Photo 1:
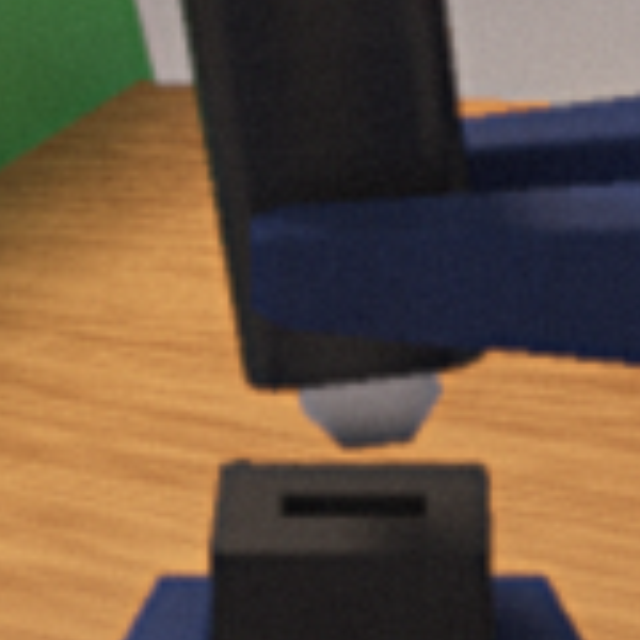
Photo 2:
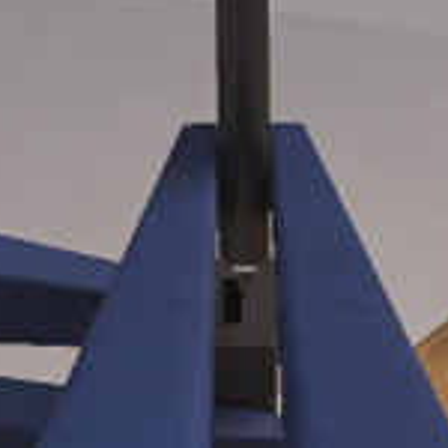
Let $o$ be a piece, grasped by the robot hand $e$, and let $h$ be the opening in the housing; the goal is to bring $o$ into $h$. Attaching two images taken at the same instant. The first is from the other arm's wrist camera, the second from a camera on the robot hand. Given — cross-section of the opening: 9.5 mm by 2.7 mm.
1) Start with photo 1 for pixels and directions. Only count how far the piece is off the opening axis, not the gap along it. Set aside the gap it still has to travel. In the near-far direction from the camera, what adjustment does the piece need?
Move it nearer the camera.
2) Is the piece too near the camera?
No
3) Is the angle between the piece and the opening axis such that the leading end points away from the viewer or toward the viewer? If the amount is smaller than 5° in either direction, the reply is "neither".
neither
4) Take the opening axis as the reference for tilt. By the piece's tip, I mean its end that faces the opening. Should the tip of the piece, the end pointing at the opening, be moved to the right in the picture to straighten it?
No
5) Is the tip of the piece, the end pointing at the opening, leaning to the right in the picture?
Yes
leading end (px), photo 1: [378, 443]
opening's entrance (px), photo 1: [352, 505]
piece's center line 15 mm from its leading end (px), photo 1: [347, 233]
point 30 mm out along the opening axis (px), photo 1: [351, 69]
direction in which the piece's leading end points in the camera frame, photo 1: [0.13, 0.91, 0.39]
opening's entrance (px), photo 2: [231, 300]
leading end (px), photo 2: [244, 282]
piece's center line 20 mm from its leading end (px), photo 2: [243, 125]
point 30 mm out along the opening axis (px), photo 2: [227, 78]
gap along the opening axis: 3.6 mm
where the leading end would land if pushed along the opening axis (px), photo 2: [245, 308]
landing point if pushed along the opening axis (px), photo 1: [378, 491]
